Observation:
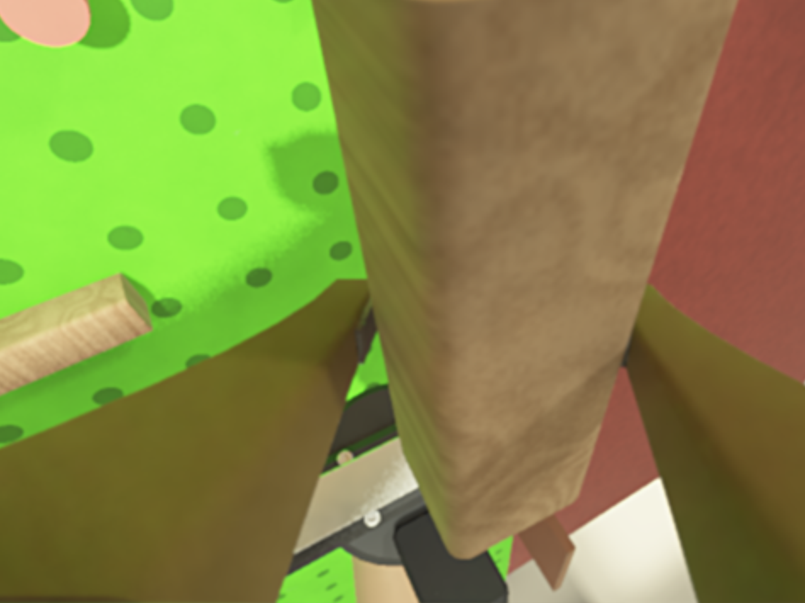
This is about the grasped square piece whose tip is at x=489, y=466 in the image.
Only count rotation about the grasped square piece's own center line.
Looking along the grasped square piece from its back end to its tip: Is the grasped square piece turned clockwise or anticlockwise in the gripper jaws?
anticlockwise

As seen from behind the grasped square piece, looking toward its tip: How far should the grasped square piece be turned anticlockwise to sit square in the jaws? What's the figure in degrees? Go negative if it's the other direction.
-29

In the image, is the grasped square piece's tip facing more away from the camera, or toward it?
away
